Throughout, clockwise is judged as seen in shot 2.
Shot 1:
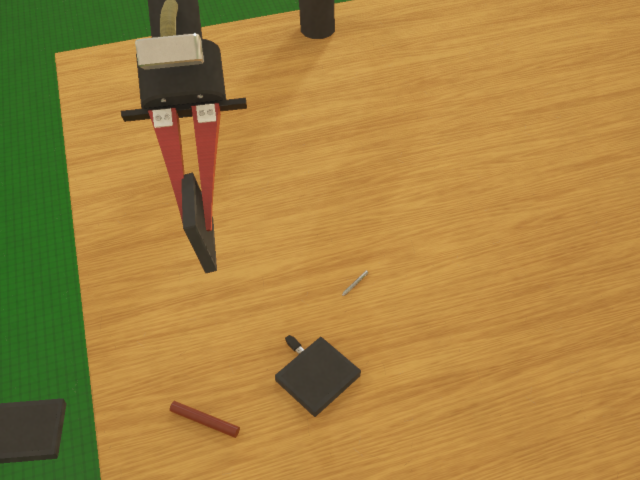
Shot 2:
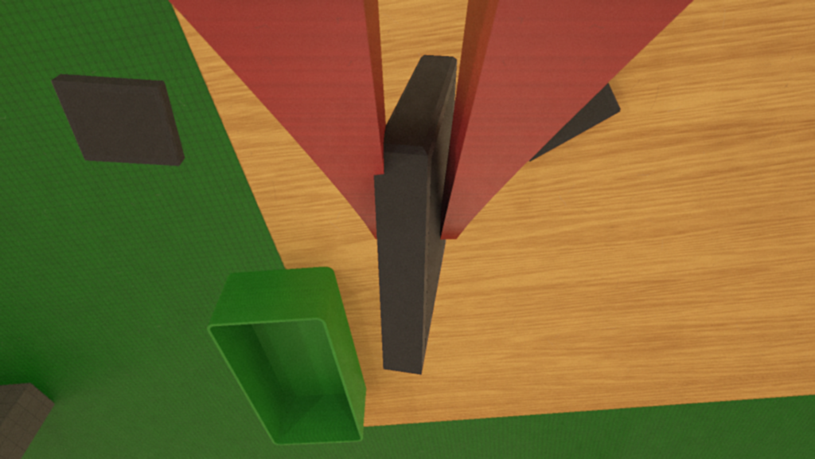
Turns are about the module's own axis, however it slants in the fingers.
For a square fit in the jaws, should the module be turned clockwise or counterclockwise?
counterclockwise
